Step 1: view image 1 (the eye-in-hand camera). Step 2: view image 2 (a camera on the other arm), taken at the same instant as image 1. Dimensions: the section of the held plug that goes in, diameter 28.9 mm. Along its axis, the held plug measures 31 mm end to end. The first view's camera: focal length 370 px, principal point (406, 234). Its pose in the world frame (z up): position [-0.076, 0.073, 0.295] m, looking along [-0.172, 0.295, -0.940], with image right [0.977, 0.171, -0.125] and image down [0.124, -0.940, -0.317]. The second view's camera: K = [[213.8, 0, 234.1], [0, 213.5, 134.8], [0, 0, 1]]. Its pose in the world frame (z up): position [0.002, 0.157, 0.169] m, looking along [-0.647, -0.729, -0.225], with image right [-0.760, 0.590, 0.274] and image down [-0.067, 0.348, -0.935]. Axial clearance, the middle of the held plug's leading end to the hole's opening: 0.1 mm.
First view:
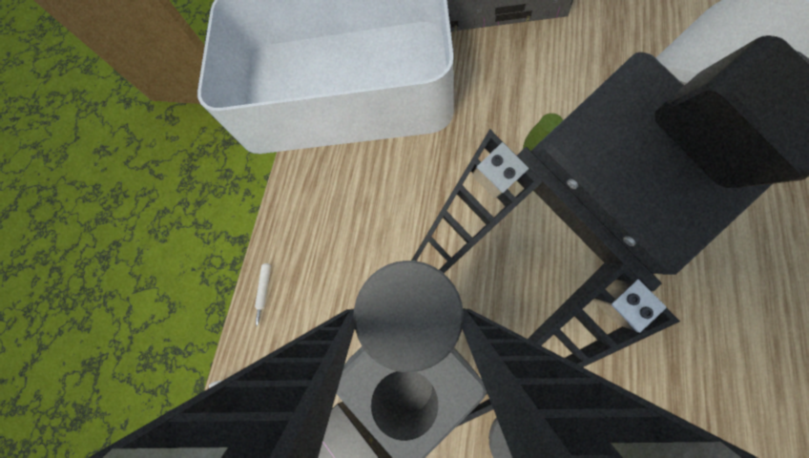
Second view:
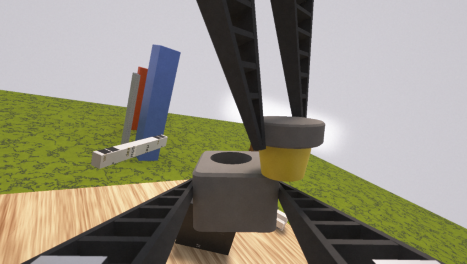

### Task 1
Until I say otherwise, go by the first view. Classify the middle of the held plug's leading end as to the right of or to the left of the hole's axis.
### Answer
Right
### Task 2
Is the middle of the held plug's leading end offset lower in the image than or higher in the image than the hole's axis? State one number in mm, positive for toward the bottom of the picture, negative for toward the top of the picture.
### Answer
-42
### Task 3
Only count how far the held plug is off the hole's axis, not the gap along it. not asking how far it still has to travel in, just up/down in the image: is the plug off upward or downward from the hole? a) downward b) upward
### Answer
b
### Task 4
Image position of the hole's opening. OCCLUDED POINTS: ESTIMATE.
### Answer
(404, 405)
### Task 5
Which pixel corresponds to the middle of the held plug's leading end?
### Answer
(407, 308)
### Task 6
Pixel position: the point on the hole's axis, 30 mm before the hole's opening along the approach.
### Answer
(405, 434)
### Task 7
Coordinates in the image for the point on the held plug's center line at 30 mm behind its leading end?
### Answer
(408, 315)
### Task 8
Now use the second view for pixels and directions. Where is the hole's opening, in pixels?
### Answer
(231, 157)
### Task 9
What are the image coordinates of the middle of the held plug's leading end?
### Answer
(282, 173)
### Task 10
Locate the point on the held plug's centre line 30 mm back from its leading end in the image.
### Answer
(285, 121)
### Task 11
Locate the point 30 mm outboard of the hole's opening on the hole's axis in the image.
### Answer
(232, 115)
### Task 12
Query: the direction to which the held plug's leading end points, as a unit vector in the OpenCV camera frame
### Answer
[-0.02, 0.98, 0.19]
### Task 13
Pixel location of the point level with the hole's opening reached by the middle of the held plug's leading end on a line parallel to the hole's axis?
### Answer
(282, 173)
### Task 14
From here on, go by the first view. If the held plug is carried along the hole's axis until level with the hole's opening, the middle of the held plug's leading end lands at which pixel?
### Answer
(407, 308)
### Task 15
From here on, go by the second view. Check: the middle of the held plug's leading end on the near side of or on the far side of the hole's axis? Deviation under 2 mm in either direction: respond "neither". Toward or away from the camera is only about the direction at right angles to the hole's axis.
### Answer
Near side
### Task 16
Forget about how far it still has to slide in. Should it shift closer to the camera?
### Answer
No
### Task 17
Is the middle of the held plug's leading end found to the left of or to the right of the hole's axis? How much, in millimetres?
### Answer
Right, 33 mm
